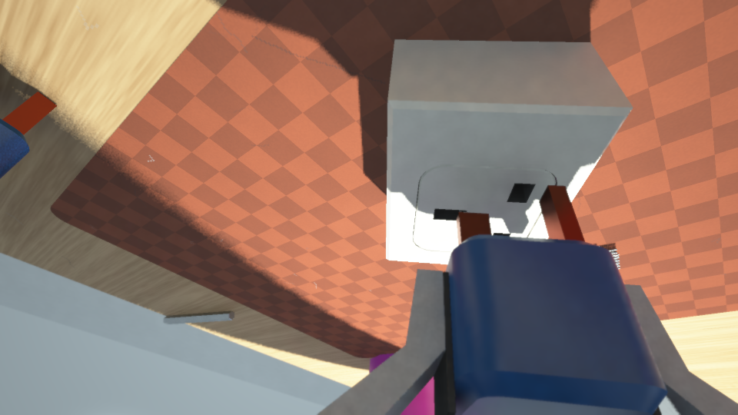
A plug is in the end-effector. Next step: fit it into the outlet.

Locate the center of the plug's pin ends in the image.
[500, 217]
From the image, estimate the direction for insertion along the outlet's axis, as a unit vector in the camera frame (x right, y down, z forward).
[0.10, -0.77, 0.63]
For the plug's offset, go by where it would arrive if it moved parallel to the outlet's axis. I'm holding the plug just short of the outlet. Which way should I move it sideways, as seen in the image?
Left.
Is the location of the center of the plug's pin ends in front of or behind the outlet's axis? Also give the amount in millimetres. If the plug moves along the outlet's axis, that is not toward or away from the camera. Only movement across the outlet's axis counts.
in front, 3 mm
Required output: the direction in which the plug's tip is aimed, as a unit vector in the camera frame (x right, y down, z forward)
[0.10, -0.77, 0.63]
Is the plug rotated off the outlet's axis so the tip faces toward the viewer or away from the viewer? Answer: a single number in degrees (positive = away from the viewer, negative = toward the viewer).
0
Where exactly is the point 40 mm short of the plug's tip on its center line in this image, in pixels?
[527, 374]
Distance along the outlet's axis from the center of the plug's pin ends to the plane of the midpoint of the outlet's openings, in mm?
4 mm
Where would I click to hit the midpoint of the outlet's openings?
[475, 216]
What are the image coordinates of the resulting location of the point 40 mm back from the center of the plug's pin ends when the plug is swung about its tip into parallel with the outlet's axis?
[527, 374]
